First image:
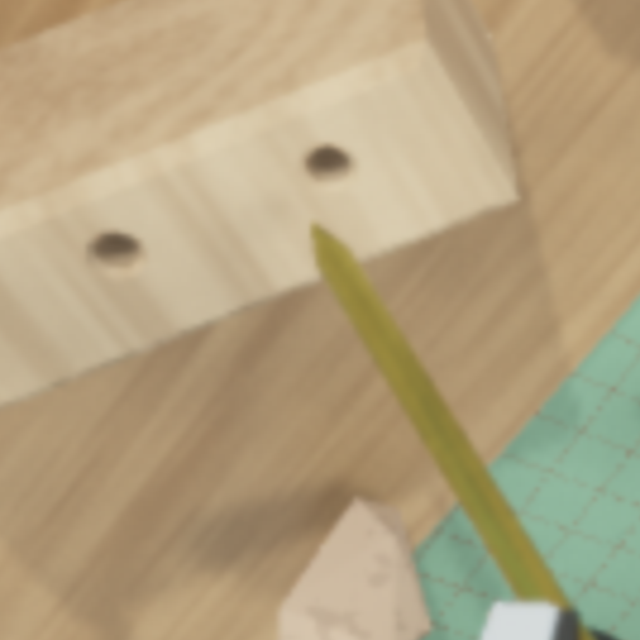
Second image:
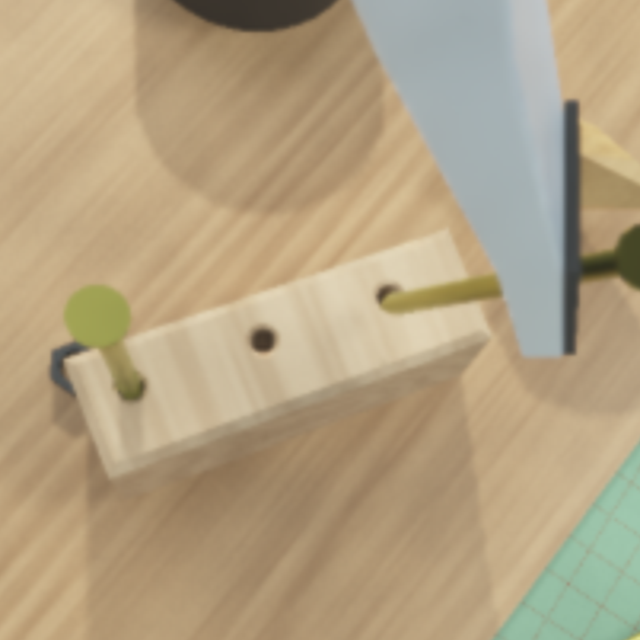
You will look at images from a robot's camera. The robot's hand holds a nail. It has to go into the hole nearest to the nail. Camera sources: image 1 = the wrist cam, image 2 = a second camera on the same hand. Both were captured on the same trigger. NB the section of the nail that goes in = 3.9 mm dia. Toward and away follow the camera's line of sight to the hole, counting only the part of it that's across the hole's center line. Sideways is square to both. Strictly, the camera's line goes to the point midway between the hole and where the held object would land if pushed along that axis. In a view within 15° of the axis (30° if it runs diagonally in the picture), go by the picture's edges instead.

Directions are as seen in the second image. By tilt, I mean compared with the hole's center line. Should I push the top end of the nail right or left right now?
Left
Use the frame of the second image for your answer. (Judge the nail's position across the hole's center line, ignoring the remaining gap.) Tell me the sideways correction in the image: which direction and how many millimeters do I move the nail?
Right, 0.7 mm
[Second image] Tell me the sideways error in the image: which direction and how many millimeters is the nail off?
Left, 0.7 mm
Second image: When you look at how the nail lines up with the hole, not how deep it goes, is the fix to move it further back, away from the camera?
Yes
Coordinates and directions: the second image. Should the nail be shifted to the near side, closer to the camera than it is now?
No
